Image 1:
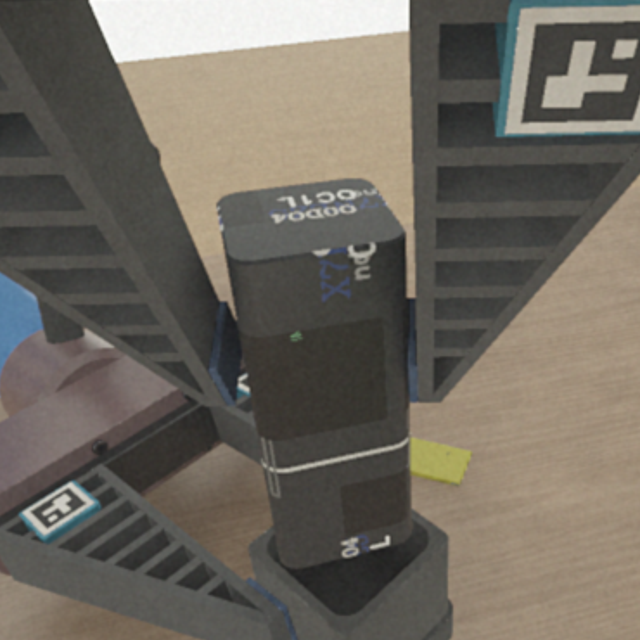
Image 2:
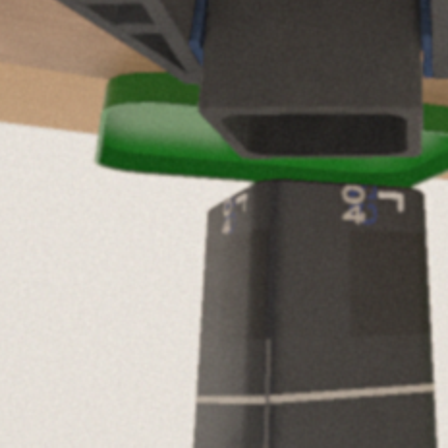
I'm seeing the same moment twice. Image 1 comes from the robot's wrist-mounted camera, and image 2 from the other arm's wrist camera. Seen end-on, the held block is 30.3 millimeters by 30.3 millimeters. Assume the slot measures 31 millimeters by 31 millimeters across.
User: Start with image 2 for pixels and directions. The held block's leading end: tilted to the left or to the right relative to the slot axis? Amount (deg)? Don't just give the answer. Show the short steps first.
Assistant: Leading end at (314,200)
30 mm back along its center line: (313,396)
If it were straight, that would be at (306,396)
The difference has a component of 6.9 px to the right
At about 6.47 px/mm, that's 6.9 / 6.47 = 1.1 mm
Its back end leans asin(1.1 / 30) = 2° that way, so its leading end points to the left
=> left, 2°
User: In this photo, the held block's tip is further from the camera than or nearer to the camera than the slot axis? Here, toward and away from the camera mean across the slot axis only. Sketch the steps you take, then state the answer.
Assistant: Image 2: leading end at (314,200), slot at (321,136)
Image 1: leading end at (337,507), slot at (348,541)
Let g be the gap along the axis, d the offset away from image 2's camera, and s the offset to the right in image 2
s ≈ -0.8 mm
In image 2 it looks 10.8 mm out along the axis: 0.97 g + 0.23 d = 10.8
In image 1 it looks 8.1 mm out along the axis: 0.61 g - 0.68 d + 0.41 s = 8.1
Solving: g = 11.6 mm, d = -2.0 mm
=> nearer
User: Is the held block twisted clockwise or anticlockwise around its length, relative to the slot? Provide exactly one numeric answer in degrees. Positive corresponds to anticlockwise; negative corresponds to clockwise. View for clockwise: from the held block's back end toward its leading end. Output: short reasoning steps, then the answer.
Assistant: Across its leading end, its midline runs from (231,195) to (388,204)
Matched to the slot, that would run from (228,204) to (399,196)
So it's rolled about 31° clockwise
=> -31
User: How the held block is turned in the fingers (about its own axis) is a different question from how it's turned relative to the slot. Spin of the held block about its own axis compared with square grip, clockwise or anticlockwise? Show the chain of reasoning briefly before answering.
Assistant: Across its leading end, its midline runs from (231,195) to (388,204)
Square in the fingers, that would run from (244,190) to (374,208)
So it's rolled about 17° anticlockwise
=> anticlockwise
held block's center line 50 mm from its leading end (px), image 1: (318,330)
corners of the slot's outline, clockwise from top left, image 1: (258,546), (350,474), (438,537), (345,624)
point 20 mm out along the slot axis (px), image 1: (341,486)
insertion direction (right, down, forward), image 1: [0.03, 0.81, 0.59]
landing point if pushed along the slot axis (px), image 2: (317,133)
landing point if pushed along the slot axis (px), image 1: (341,538)
